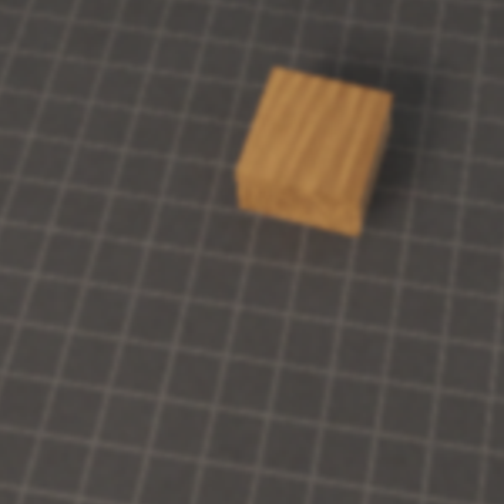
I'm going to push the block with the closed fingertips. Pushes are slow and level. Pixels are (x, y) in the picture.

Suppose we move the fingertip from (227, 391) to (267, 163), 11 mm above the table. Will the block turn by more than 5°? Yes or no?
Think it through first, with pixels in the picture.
In the picture, it goes mostly up.
The center of mass is at (315, 151). Projected to the push's height, it's at (315, 144).
The push's line passes left of the center of mass.
Pushing up, left of the center of mass, turns it clockwise.
Answer: Yes
